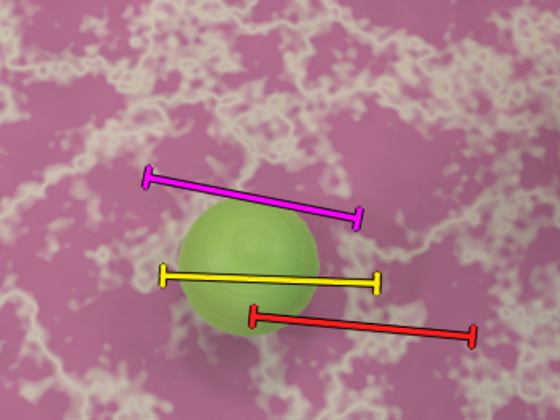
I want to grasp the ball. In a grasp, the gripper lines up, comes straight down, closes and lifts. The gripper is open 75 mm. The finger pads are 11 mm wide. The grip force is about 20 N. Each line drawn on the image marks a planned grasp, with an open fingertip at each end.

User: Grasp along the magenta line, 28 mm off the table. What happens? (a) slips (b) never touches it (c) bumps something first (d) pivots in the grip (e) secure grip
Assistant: a
